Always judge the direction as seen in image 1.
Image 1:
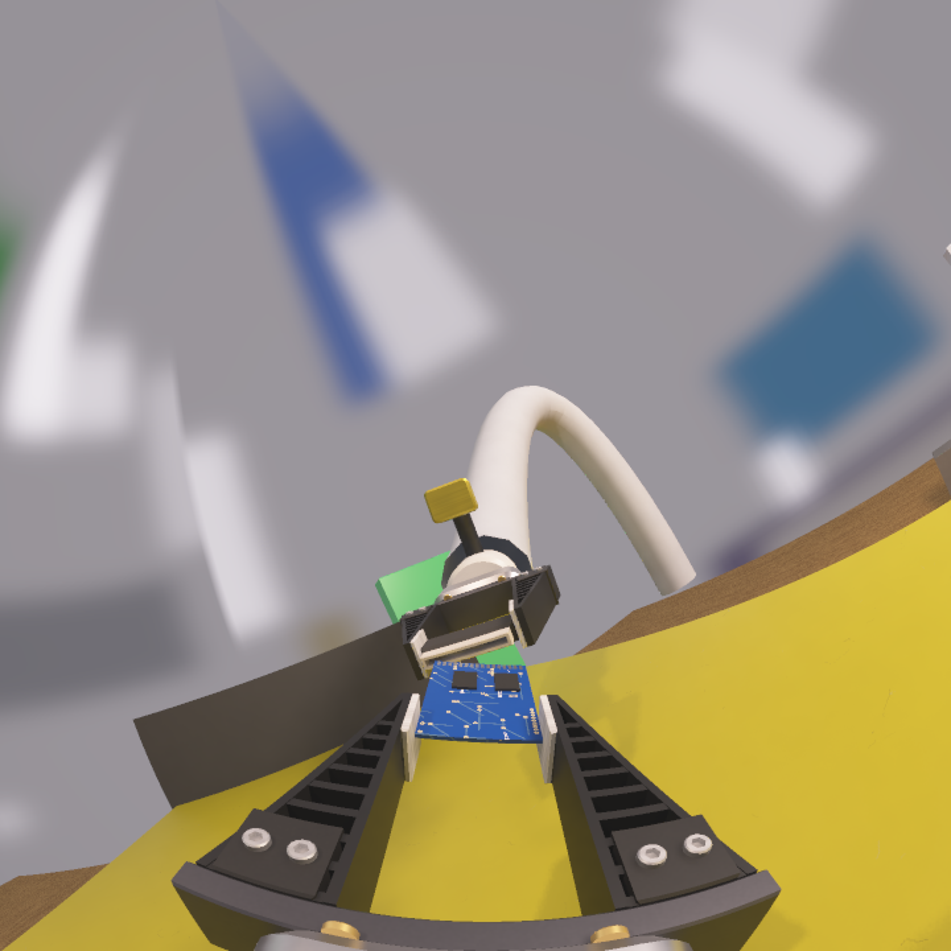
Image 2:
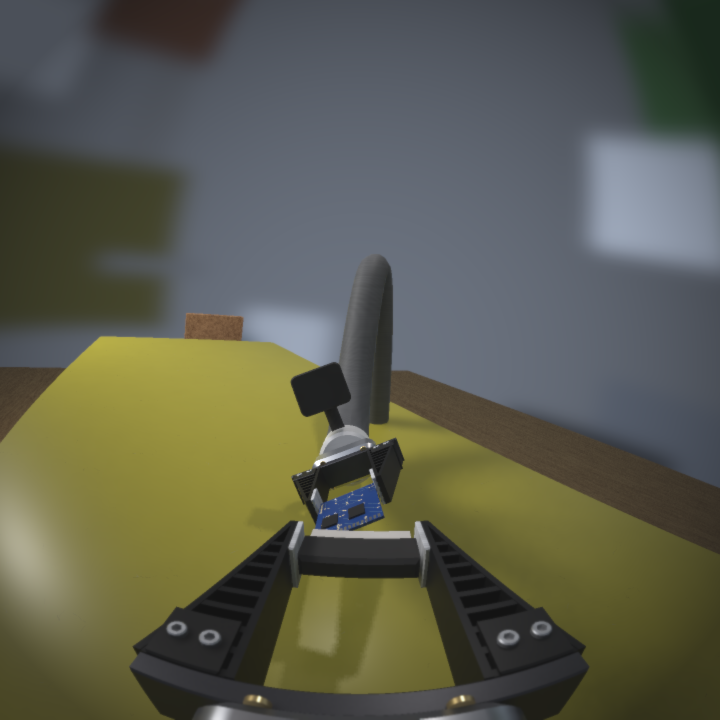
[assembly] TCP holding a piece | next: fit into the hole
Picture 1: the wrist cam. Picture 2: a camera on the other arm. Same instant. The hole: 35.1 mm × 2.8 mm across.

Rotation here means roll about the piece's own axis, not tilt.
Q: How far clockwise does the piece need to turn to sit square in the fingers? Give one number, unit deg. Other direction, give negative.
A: -2.5
